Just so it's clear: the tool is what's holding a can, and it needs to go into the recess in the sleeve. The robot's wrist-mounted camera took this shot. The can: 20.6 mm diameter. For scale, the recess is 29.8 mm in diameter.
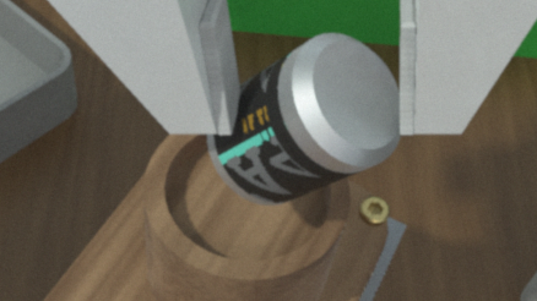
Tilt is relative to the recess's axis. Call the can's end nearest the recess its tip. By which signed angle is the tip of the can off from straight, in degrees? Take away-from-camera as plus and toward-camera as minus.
+12°

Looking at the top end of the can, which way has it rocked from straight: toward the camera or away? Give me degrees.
Toward the camera, 12°

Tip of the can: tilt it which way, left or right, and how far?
29° to the right

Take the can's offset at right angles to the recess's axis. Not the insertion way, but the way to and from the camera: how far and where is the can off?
0.9 mm too close to the camera
